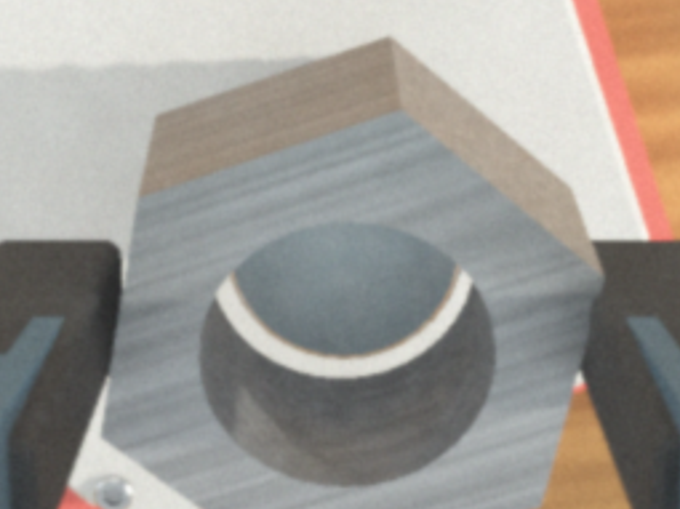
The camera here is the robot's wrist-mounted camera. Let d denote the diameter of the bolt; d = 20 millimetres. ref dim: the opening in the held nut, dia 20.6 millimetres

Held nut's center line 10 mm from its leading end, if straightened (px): (342, 298)
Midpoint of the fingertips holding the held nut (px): (344, 290)
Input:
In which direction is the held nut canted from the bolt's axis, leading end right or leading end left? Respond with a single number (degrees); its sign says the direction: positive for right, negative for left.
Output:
-1.3
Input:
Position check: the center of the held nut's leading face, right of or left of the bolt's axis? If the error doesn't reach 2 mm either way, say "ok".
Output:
ok
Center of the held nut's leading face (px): (342, 260)
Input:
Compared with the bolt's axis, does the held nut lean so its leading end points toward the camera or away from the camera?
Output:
Toward
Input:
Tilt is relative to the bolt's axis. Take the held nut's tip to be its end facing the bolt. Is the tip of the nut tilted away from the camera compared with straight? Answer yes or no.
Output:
no
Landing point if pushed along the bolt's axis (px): (342, 247)
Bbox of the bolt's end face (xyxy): [230, 137, 457, 355]
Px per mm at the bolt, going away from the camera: 12.1
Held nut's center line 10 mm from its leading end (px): (345, 315)
